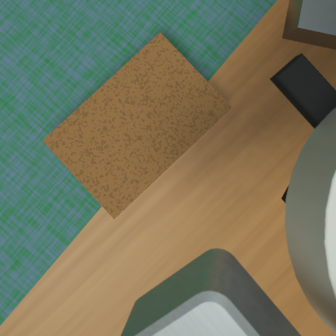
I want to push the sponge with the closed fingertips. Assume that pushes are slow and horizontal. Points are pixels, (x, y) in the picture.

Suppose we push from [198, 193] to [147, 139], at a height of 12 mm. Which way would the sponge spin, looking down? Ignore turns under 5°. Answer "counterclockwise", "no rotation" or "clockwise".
no rotation
